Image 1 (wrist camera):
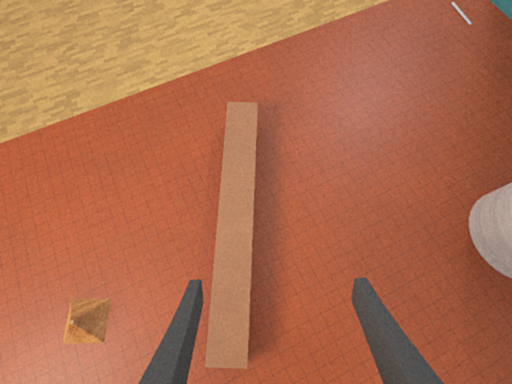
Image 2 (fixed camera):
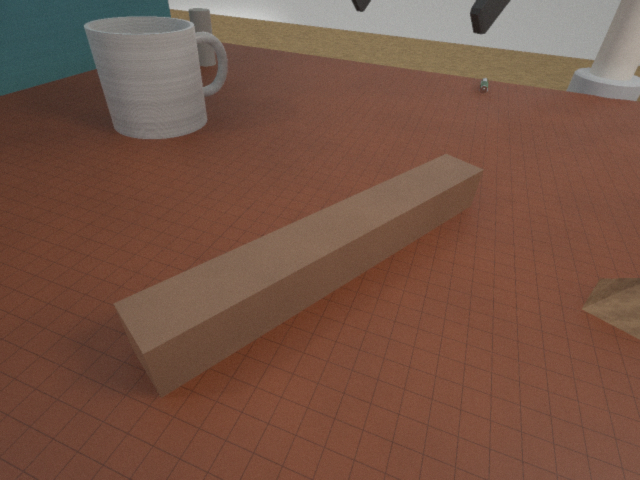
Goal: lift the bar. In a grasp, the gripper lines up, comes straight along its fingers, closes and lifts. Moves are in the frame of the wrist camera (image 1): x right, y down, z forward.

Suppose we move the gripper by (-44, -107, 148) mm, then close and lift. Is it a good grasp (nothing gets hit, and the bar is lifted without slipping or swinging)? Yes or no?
Yes

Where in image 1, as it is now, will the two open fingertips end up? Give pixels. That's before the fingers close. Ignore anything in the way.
(186, 136) and (261, 135)

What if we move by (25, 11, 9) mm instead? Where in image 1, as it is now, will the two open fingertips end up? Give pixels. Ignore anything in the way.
(252, 304) and (394, 303)

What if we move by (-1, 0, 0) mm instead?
(199, 289) and (350, 288)

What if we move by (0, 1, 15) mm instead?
(207, 282) and (343, 281)

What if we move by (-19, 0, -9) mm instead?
(158, 295) and (318, 294)
